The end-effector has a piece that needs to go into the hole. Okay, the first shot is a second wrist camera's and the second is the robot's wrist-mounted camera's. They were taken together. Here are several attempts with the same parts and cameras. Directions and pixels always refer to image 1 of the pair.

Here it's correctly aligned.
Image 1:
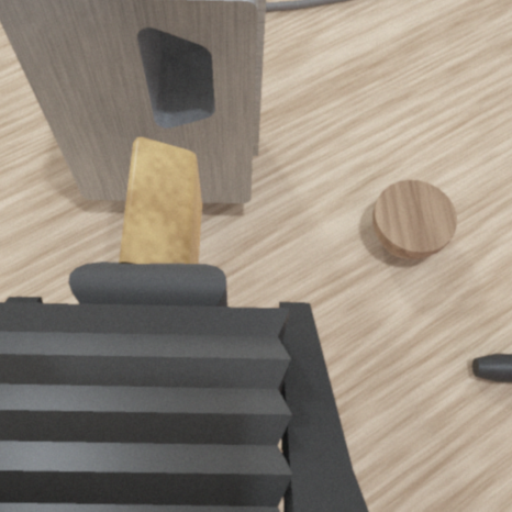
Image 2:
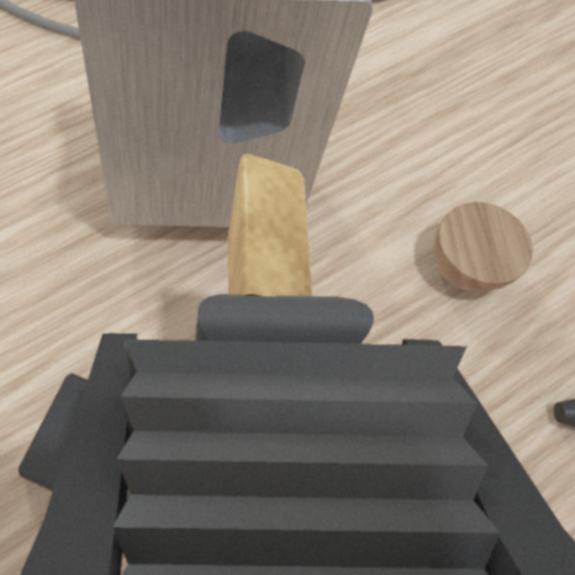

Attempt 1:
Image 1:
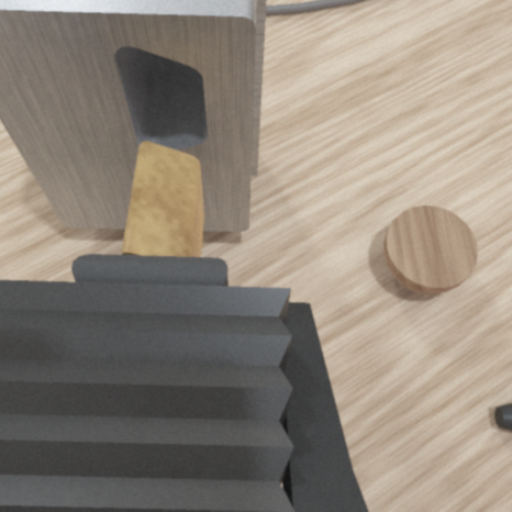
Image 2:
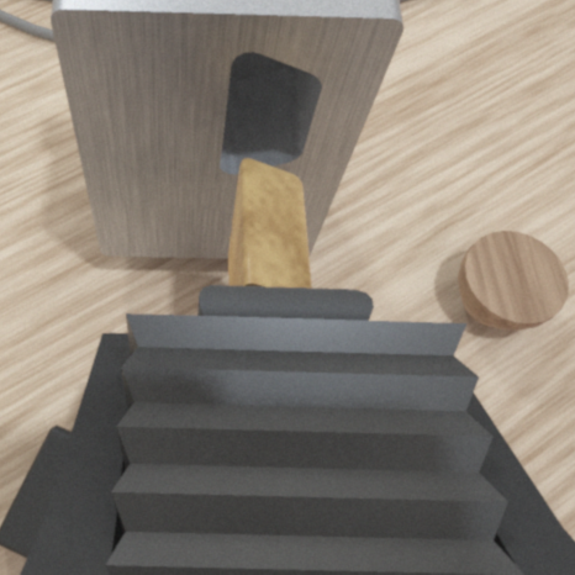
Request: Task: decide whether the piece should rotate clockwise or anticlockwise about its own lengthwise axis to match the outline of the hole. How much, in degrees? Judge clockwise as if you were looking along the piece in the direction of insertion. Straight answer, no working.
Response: 0 degrees
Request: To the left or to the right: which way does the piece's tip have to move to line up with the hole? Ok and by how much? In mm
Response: Left, 4 mm
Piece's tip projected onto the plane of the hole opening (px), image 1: (178,152)

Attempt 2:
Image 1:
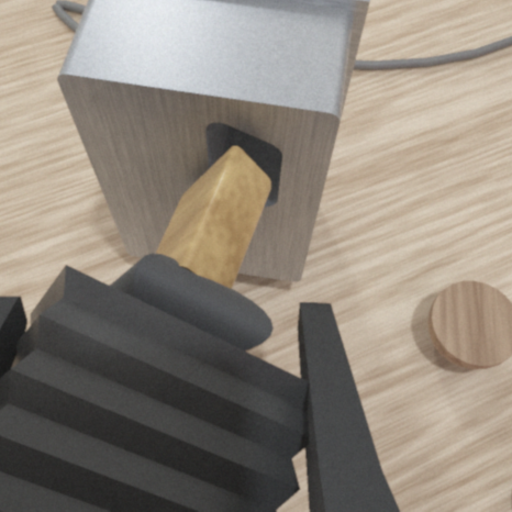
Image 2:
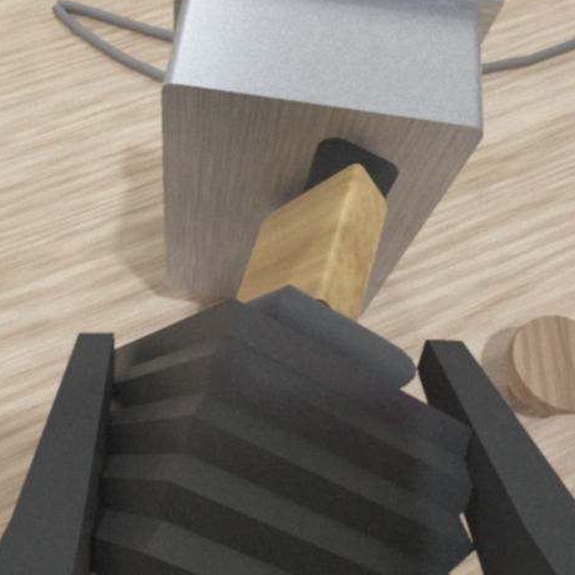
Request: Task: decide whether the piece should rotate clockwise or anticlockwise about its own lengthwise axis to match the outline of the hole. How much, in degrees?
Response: Anticlockwise, 26 degrees
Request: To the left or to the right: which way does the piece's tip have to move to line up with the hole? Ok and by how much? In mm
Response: Right, 3 mm
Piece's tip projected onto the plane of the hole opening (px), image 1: (232,170)

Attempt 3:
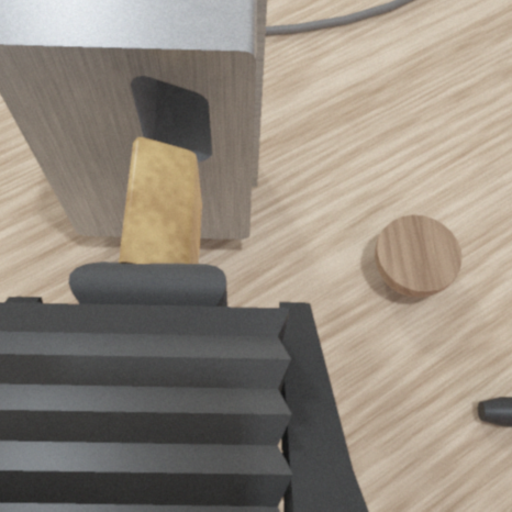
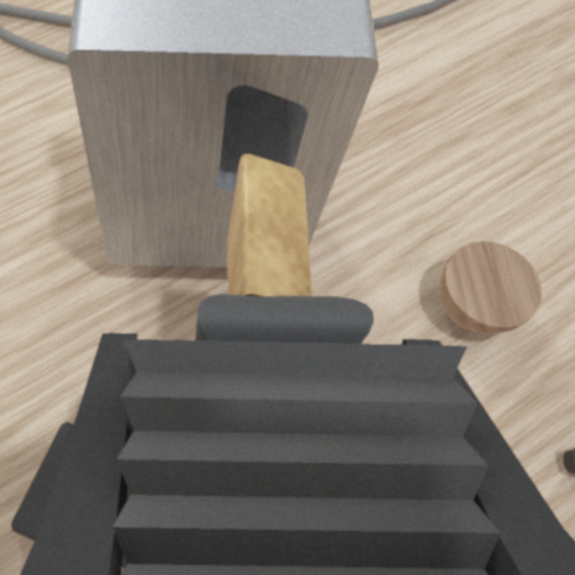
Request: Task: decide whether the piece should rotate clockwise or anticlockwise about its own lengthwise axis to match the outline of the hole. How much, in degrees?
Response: 0 degrees
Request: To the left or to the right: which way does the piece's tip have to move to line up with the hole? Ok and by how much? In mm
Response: 0 mm
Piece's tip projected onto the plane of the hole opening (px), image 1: (176,128)

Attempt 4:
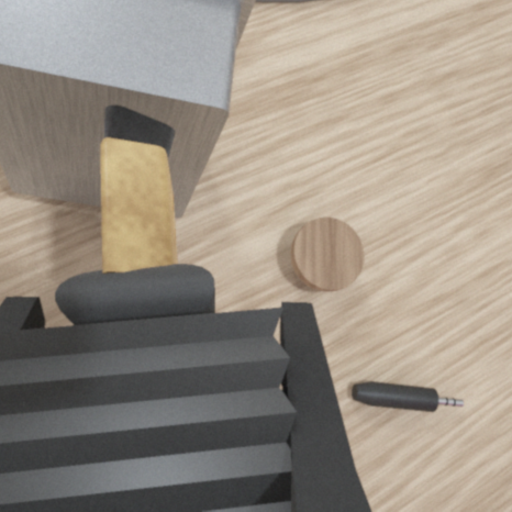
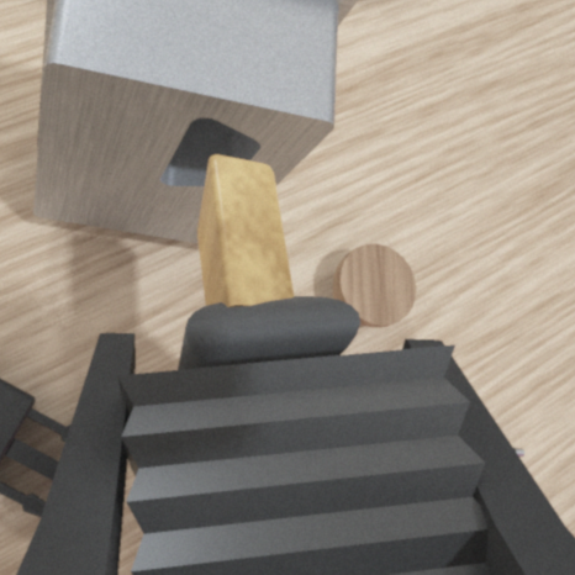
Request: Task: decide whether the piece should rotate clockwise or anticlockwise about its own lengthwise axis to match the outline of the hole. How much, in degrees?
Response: Clockwise, 11 degrees
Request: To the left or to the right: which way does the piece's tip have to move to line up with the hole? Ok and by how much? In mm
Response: Left, 2 mm
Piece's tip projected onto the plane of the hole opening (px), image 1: (149,118)
